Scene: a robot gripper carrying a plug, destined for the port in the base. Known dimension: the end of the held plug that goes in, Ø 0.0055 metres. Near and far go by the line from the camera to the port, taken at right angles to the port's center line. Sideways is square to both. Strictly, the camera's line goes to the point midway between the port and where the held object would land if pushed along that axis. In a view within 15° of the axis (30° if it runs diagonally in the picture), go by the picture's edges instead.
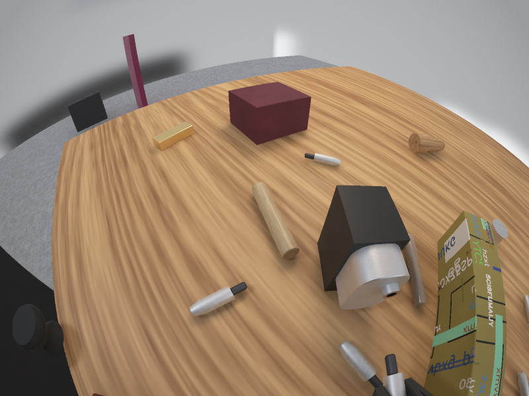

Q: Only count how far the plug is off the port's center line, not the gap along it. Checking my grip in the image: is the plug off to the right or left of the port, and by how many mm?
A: Left, 7 mm
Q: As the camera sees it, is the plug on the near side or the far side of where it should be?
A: the far side
